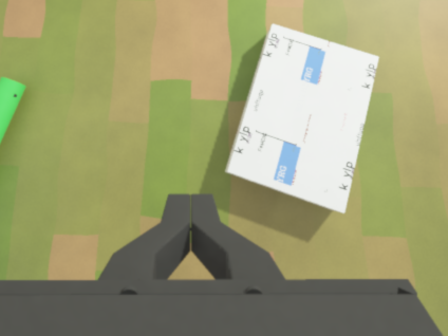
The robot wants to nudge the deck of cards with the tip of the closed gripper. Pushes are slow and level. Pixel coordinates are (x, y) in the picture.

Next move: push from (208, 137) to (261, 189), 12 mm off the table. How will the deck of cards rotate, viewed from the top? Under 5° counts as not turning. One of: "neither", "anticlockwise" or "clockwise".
anticlockwise
